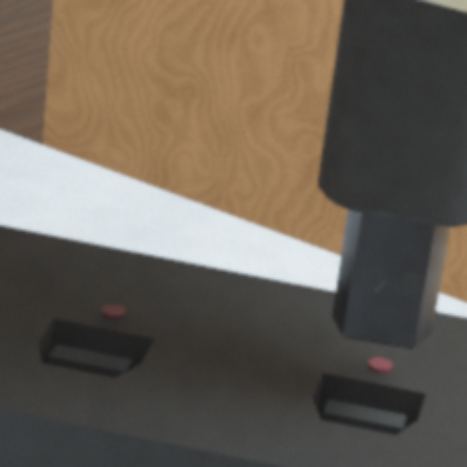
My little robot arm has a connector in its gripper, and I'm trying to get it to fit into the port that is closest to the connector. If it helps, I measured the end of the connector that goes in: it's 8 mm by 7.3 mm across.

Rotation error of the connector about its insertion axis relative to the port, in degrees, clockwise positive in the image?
-4

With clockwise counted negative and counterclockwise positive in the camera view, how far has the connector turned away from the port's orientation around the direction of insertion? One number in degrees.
+4°

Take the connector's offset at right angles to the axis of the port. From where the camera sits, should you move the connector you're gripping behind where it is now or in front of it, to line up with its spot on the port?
In front
